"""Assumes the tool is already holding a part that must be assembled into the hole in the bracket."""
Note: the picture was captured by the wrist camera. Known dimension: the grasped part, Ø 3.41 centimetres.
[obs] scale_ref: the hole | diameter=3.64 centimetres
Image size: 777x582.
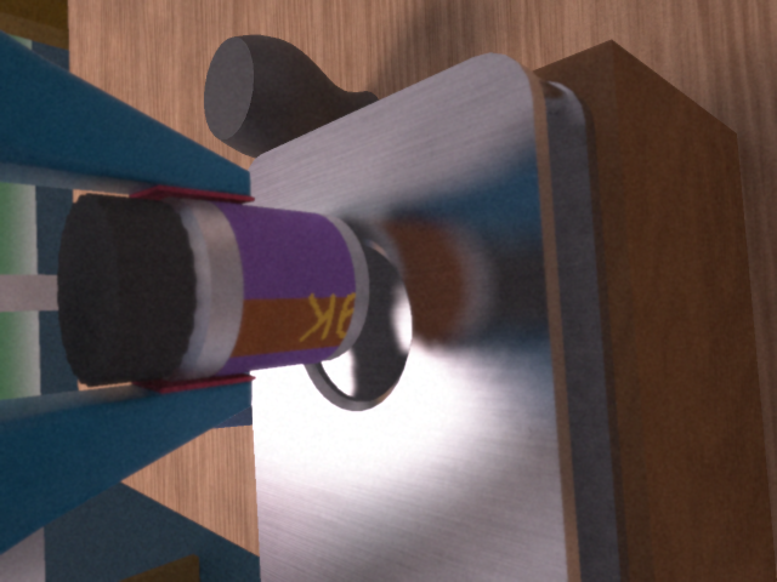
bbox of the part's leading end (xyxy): [288, 223, 369, 351]
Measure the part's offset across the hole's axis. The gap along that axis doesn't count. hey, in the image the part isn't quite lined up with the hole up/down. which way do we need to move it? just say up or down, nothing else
down
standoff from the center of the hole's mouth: 1 mm
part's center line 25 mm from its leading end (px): (228, 288)
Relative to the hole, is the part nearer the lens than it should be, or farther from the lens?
Farther
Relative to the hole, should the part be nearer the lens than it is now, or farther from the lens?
Nearer
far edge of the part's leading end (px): (288, 290)
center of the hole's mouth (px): (346, 323)
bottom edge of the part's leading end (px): (328, 352)
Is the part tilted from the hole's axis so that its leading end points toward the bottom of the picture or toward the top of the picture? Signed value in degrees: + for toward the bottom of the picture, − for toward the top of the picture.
0
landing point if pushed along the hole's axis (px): (330, 287)
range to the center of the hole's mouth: 12.6 cm
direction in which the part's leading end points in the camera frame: [0.71, -0.01, 0.71]
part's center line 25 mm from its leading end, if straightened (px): (228, 288)
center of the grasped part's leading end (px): (325, 288)
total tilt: 0°
